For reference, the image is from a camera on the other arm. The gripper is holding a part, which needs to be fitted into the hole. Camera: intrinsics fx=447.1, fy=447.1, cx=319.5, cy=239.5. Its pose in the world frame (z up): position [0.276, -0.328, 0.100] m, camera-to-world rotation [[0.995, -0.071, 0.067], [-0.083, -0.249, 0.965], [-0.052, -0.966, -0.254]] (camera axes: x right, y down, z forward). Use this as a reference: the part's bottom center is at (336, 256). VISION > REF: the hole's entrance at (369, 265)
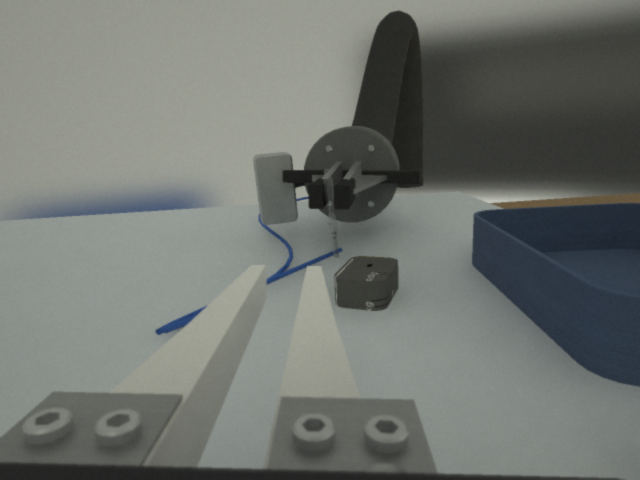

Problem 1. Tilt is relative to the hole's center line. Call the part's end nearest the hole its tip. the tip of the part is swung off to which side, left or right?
right
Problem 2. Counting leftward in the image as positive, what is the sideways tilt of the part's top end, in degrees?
4°
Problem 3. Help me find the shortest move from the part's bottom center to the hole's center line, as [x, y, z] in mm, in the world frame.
[17.3, -19.2, 0.0]
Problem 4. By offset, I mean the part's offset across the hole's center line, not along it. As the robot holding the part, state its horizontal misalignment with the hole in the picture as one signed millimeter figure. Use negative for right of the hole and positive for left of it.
+19.8 mm
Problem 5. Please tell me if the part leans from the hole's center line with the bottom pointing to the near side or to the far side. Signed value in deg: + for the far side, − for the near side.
-1
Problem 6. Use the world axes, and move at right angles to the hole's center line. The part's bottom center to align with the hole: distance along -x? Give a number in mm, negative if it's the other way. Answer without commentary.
-17.3
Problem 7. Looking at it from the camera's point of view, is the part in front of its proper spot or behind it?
behind
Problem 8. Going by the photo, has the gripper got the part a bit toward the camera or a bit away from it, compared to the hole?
A bit away from the camera, 16.5 mm.
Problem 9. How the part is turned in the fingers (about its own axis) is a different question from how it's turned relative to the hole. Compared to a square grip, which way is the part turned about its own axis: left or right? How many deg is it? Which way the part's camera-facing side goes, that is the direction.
Hard to tell from this view: somewhere between 18° right and 82° right. I'd look again from closer, or from another side.
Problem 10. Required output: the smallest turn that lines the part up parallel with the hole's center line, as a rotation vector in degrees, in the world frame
[1, 3, 0]
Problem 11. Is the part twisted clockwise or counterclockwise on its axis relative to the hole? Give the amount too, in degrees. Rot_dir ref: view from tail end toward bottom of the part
Unclear from this view: somewhere between 6° clockwise and 57° counterclockwise. A closer look or another angle would help.
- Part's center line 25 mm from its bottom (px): (332, 217)
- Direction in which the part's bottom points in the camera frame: [0.11, 0.97, 0.23]
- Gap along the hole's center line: 1.0 mm
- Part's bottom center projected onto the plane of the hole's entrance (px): (336, 258)
